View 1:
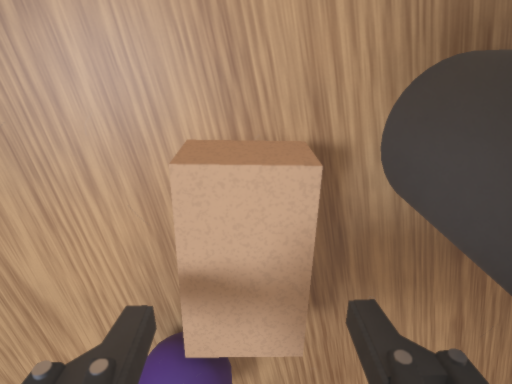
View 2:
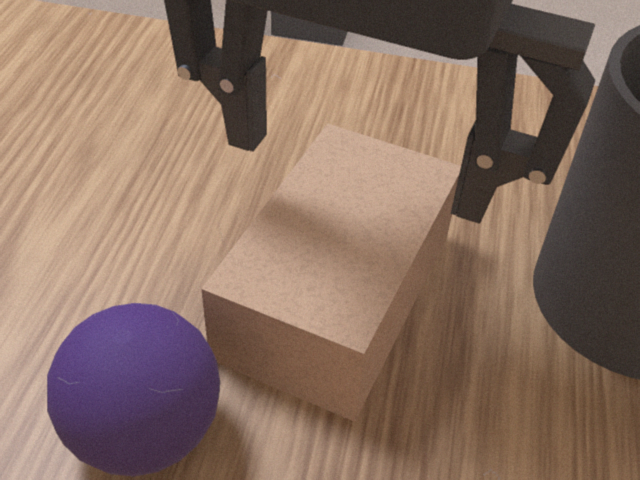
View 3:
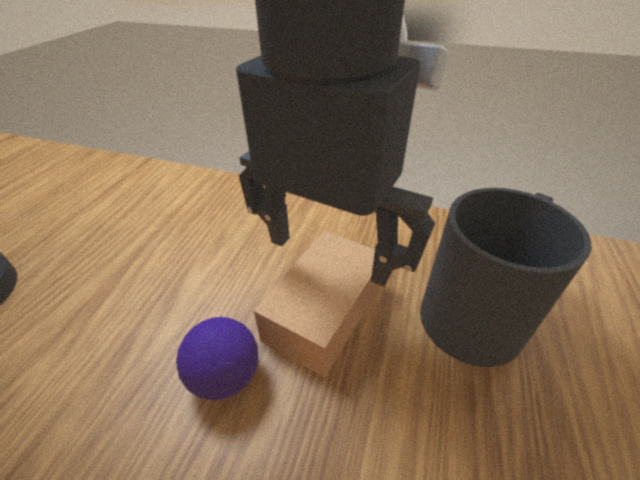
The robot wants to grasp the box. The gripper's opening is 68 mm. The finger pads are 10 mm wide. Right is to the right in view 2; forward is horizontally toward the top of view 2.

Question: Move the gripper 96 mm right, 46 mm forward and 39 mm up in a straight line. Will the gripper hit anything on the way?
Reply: Yes
